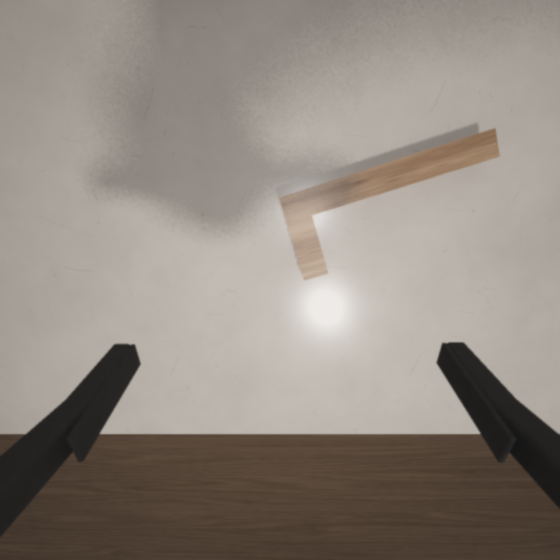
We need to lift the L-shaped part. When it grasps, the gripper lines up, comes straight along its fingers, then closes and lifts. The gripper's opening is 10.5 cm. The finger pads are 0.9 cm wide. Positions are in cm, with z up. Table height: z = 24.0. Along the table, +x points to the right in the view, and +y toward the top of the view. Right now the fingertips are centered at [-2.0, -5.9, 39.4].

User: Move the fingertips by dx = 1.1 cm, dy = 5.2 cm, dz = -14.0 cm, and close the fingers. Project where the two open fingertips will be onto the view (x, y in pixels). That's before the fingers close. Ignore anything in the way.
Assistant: [232, 208] and [370, 206]

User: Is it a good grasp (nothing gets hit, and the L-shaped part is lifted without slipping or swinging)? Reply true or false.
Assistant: true

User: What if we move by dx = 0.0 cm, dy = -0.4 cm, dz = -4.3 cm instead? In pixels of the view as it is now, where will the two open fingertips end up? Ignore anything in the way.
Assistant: [180, 321] and [394, 320]

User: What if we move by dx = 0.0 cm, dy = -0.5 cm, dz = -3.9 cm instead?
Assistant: [177, 328] and [397, 326]

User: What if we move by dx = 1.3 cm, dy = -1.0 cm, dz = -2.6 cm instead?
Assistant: [197, 349] and [437, 348]

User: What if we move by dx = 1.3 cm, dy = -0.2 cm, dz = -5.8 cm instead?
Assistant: [213, 309] and [409, 307]
